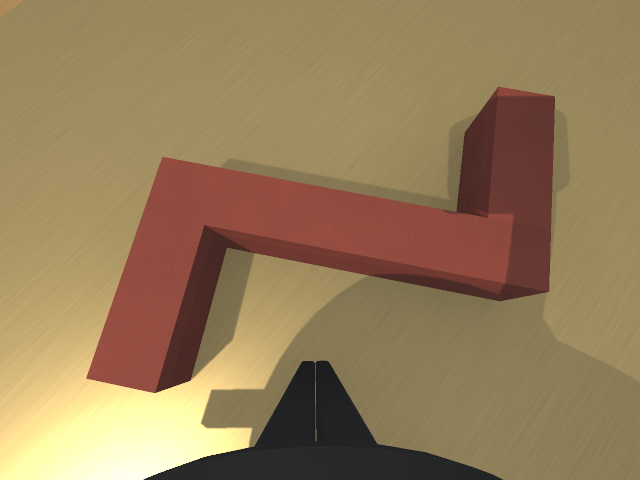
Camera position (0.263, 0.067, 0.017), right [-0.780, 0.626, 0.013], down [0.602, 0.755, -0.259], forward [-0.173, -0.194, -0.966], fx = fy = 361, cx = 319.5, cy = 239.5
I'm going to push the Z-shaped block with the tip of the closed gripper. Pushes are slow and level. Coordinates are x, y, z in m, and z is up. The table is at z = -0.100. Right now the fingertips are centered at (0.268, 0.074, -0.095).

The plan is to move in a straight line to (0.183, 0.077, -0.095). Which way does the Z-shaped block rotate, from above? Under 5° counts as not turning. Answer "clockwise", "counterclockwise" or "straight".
counterclockwise
